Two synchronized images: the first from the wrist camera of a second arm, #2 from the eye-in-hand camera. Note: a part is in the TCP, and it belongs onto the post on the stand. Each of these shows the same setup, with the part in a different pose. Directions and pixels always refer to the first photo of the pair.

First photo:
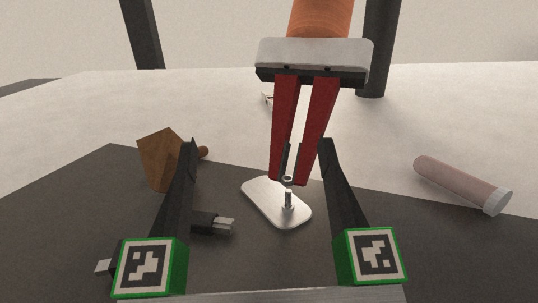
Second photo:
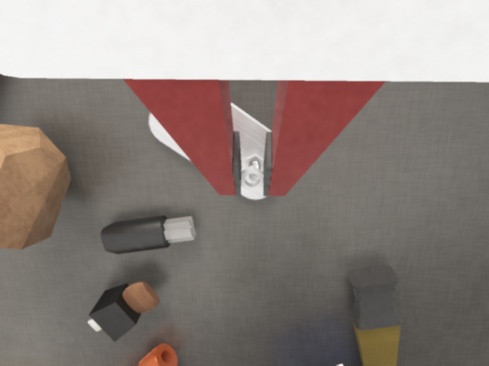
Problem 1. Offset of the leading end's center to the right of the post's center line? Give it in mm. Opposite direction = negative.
-1
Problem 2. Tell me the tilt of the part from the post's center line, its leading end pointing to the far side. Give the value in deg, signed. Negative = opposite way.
0
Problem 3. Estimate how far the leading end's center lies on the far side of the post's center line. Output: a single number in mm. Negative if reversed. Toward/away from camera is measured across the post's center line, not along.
2
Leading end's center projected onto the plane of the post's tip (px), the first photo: (287, 189)
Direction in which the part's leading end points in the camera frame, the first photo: [0.02, 0.87, 0.49]
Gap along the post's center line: 6 mm

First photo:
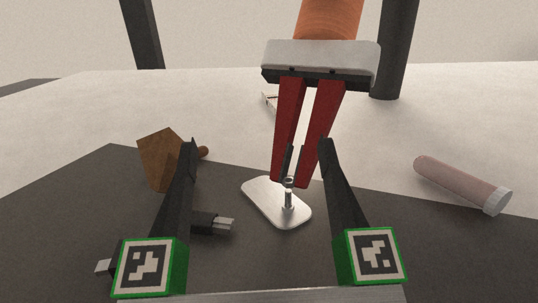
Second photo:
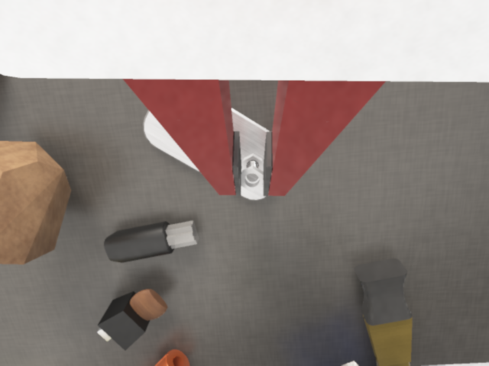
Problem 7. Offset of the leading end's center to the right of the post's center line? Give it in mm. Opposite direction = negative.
0
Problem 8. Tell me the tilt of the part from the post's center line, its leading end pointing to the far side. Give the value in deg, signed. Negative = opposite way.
-2
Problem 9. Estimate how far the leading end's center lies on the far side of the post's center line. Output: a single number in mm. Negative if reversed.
1
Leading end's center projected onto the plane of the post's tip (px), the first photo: (288, 189)
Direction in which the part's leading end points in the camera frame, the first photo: [0.07, 0.89, 0.46]
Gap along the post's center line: 5 mm

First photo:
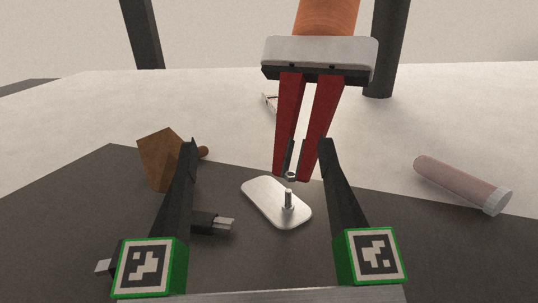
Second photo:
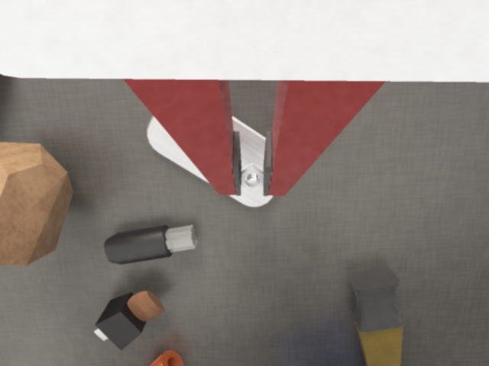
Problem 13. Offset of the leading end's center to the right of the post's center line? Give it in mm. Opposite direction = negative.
2
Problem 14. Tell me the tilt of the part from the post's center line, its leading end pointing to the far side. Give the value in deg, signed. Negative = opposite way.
1
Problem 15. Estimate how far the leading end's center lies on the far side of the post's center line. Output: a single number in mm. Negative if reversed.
6
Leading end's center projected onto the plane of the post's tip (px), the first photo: (290, 185)
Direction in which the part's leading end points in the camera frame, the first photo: [-0.02, 0.87, 0.50]
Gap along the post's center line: 7 mm

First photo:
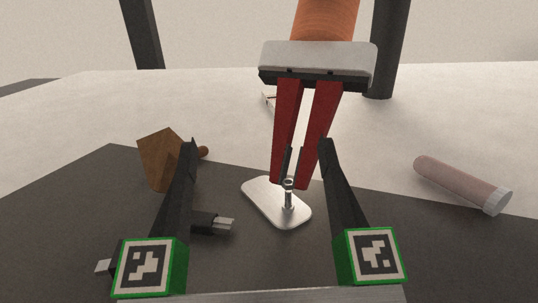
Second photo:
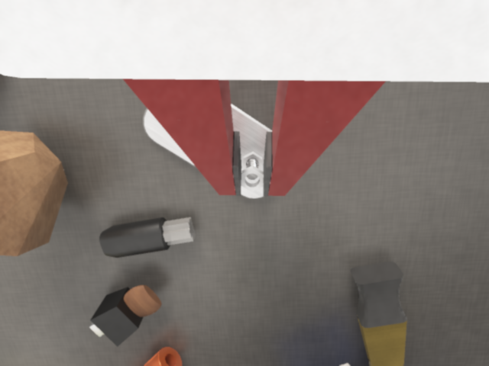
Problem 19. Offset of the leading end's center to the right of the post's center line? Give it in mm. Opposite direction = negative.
0
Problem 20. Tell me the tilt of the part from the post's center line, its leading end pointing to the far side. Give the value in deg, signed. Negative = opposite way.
0
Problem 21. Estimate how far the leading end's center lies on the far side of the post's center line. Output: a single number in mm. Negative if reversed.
0
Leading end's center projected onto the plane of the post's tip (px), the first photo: (288, 190)
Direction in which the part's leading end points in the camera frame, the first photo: [0.02, 0.87, 0.48]
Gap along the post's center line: 4 mm

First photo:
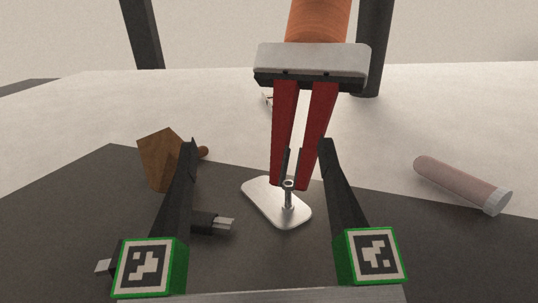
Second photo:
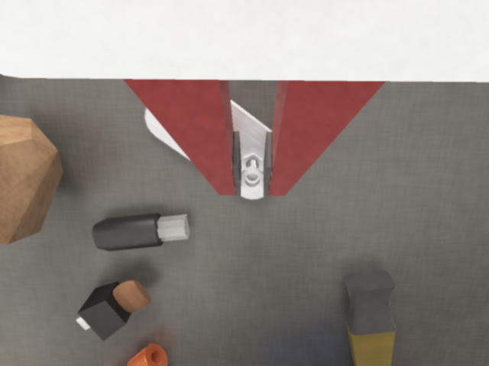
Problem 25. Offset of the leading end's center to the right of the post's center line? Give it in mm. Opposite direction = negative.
0
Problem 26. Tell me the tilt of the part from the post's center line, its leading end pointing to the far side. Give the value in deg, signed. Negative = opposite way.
0
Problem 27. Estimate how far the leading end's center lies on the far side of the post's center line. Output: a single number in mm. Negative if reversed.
0
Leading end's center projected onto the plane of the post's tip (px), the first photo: (288, 190)
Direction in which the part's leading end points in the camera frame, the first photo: [0.02, 0.87, 0.48]
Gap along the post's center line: 2 mm

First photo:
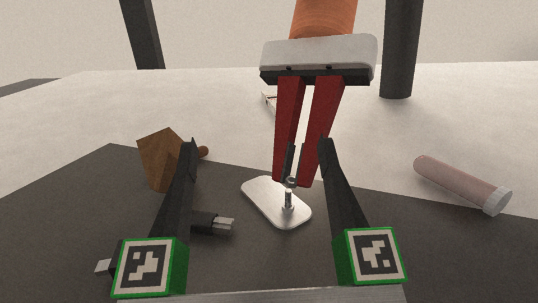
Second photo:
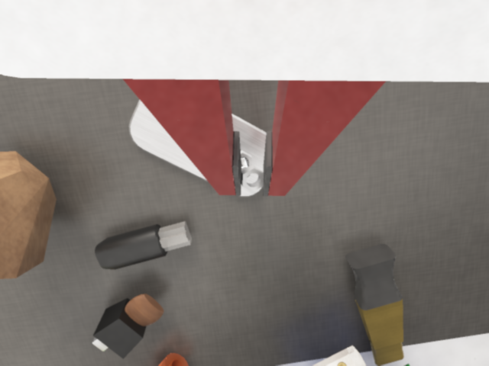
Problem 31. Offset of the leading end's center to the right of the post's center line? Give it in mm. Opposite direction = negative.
2
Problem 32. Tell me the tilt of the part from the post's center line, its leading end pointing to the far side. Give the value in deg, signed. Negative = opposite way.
3
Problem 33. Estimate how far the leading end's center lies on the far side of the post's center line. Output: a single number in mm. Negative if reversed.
-1
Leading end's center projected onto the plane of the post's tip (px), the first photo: (291, 191)
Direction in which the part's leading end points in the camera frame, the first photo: [-0.09, 0.84, 0.53]
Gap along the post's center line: 7 mm
